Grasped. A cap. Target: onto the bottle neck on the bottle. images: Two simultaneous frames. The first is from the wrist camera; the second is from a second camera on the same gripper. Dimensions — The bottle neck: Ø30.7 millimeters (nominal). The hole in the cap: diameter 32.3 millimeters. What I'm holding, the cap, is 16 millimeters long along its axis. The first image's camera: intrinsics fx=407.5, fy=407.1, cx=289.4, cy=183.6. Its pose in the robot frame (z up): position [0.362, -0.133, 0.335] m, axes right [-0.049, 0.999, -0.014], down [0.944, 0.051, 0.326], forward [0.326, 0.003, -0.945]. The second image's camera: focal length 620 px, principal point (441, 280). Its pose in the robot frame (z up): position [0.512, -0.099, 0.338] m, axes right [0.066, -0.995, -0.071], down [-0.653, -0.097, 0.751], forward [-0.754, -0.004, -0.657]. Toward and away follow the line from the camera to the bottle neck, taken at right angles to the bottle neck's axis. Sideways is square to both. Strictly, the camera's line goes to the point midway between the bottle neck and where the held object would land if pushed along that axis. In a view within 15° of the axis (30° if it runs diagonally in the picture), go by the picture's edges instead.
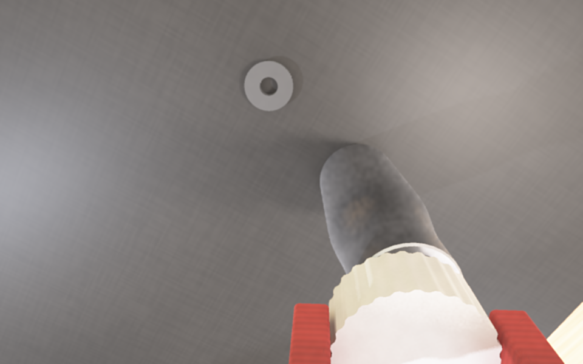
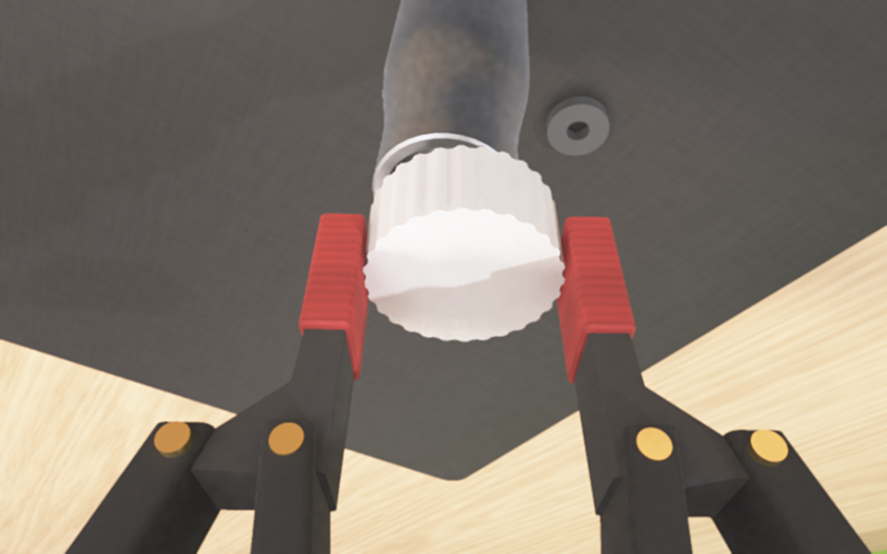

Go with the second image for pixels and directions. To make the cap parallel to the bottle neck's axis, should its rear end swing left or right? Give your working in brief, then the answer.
Leading end at (462, 220)
10 mm back along its center line: (463, 256)
If it were straight, that would be at (460, 256)
The difference has a component of 3.0 px right
At about 5.26 px/mm, that's 3.0 / 5.26 = 0.6 mm
Its rear end leans asin(0.6 / 10) = 3° that way, so its leading end points left
Answer: left
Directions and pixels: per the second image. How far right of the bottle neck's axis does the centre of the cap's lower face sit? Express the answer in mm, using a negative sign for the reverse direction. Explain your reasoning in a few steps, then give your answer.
Leading end at (462, 220), bottle neck at (444, 196)
Gap along the axis ≈ 8.0 mm
Pushed straight on, it lands at (464, 194)
Its miss has a component of 19.5 px right
Scale that way ≈ 4.76 px/mm
Offset = 19.5 / 4.76 = 4.1 mm
Answer: 4.1
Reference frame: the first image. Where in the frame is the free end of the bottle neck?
(408, 294)
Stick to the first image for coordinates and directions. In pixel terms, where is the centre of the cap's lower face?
(400, 315)
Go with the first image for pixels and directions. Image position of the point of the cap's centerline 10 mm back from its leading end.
(407, 342)
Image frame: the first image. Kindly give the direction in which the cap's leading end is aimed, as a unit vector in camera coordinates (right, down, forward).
[0.07, -0.32, 0.94]
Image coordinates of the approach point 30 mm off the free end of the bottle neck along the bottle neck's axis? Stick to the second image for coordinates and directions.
(433, 307)
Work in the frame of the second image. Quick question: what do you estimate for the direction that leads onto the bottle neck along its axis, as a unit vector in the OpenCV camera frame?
[0.07, -0.75, 0.66]
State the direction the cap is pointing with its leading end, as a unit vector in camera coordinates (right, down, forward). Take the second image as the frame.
[0.01, -0.75, 0.66]
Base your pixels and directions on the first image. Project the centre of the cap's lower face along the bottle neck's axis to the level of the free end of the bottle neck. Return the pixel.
(392, 296)
